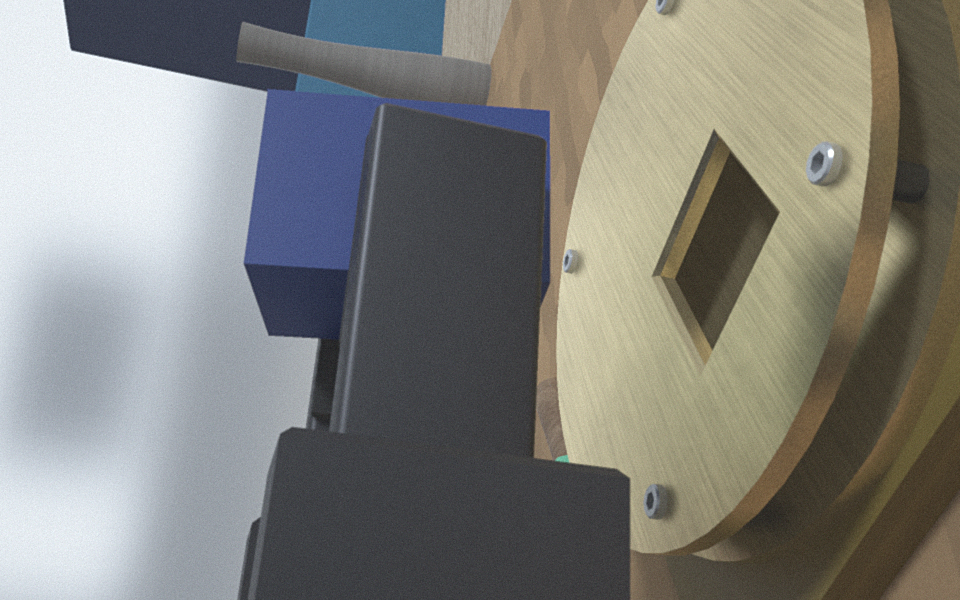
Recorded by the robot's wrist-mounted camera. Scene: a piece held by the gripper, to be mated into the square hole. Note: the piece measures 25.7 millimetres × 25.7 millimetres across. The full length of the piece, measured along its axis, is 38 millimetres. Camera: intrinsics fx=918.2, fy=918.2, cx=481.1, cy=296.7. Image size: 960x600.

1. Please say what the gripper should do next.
Tilt the piece's back end 7 degrees toward the top of the picture and 8 degrees toward the viewer, pivoting on its leading end. Twist it 35 degrees anticlockwise, as seen from its back end. Shift the piece 3 mm toward the top of the picture and 3 mm away from the viewer. Then guide it straight in.
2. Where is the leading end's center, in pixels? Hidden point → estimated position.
[536, 236]
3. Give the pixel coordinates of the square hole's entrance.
[707, 248]
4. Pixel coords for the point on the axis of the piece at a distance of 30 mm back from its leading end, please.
[326, 222]
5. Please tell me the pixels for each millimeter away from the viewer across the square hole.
2.9
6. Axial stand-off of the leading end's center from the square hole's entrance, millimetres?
28 mm
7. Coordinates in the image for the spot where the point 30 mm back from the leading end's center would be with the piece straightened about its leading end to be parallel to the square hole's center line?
[328, 197]
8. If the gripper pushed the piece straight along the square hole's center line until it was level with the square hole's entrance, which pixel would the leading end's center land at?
[712, 269]
